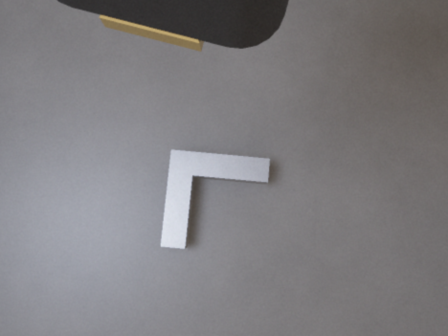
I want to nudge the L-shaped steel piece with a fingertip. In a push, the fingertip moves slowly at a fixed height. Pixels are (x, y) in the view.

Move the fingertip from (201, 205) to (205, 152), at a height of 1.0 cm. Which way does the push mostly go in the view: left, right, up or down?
up

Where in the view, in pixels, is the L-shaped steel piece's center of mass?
(202, 185)

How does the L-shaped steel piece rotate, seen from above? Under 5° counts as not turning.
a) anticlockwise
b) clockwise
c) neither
c
